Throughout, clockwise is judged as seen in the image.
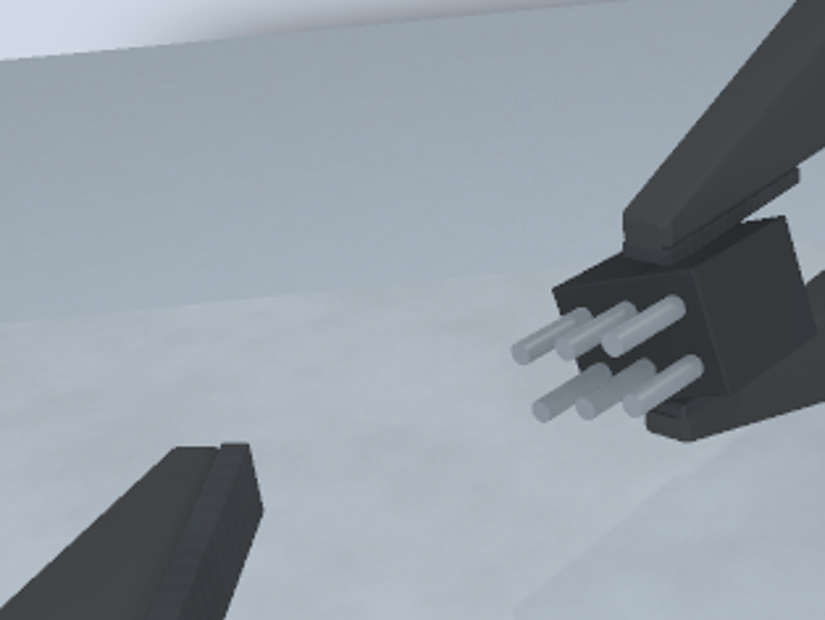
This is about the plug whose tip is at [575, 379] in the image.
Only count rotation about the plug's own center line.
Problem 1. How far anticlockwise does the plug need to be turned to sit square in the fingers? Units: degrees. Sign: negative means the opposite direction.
-17.4
